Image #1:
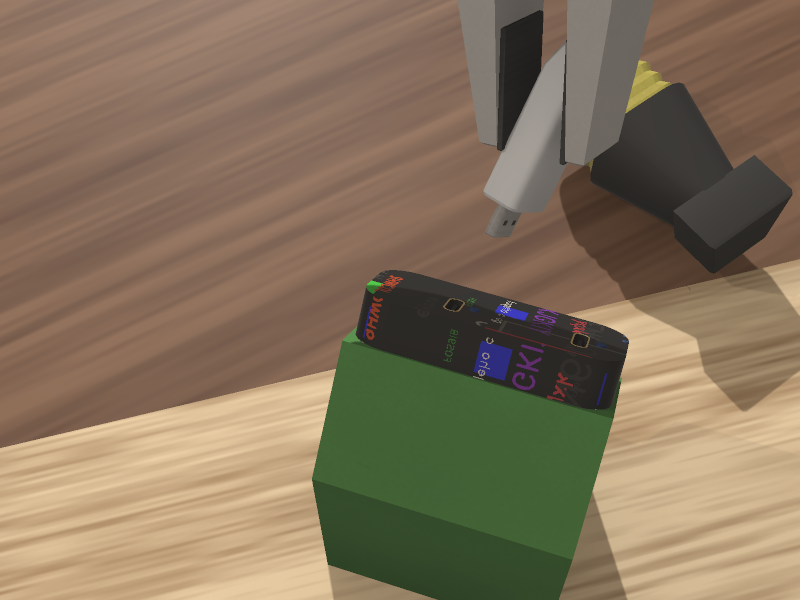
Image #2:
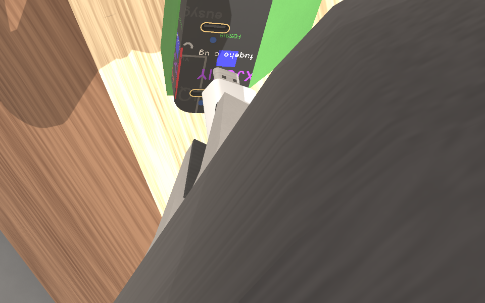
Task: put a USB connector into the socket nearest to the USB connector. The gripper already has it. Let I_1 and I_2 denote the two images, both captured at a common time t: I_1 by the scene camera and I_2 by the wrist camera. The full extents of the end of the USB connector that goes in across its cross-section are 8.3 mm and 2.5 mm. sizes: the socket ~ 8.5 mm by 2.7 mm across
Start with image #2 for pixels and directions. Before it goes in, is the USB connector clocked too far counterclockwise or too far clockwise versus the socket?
clockwise
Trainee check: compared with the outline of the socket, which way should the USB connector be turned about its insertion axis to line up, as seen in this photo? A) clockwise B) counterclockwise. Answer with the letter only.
B
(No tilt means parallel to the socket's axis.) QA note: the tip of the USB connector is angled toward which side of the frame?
Right
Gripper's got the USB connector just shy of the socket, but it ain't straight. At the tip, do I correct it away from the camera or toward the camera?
Away
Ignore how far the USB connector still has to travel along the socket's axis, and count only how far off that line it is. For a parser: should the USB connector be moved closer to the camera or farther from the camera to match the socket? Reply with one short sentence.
It should be moved closer to the camera.
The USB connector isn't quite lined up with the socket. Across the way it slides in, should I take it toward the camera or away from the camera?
toward
